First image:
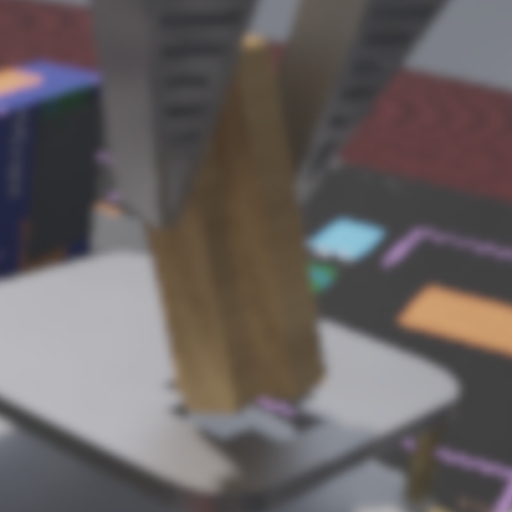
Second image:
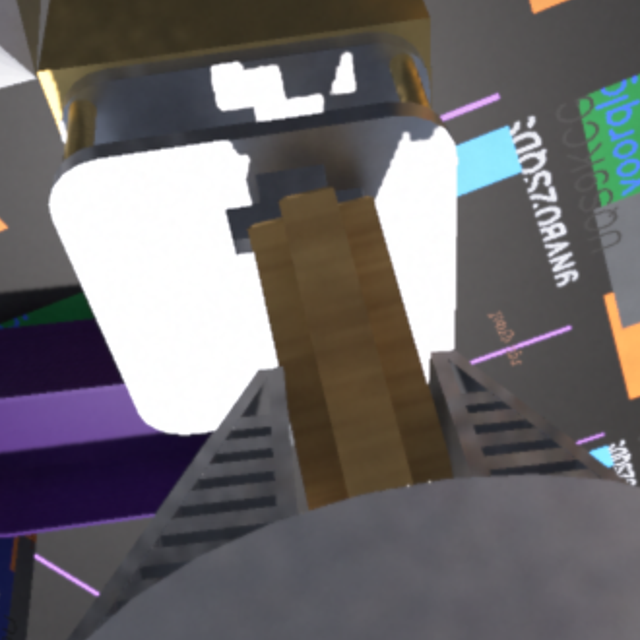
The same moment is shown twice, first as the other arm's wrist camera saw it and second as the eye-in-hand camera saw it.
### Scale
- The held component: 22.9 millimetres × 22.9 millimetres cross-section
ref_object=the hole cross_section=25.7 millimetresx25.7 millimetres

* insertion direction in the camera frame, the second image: [-0.17, -0.72, 0.68]
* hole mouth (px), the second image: (298,222)
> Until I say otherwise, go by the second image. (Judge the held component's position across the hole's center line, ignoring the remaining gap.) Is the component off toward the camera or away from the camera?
toward the camera
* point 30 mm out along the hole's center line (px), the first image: (268,227)
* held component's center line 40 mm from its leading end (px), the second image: (366,429)
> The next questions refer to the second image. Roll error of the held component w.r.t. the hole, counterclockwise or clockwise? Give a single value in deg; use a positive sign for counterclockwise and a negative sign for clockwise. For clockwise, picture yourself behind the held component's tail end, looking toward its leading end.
4
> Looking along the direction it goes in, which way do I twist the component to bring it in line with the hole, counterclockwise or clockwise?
Twist it 4° clockwise.
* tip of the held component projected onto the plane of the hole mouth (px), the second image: (310,206)
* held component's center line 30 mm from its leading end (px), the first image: (219,209)
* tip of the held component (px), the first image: (253,394)
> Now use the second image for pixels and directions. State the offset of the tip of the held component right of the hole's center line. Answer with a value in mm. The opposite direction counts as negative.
2.8
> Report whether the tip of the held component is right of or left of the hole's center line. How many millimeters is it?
right, 2.8 mm
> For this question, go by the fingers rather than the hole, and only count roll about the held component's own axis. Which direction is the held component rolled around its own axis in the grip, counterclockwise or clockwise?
counterclockwise
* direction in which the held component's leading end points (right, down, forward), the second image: [-0.25, -0.89, 0.39]
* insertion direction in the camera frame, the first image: [-0.08, 0.90, 0.43]
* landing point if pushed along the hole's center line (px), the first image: (250,414)
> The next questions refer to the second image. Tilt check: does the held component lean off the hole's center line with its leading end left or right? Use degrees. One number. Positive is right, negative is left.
-4
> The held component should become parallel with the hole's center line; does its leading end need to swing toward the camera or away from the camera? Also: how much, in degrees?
away, 19 degrees
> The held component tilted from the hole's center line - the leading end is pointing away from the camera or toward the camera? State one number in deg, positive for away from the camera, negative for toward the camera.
-19
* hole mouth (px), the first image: (243,402)
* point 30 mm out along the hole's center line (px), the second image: (317,345)
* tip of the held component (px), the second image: (312,219)
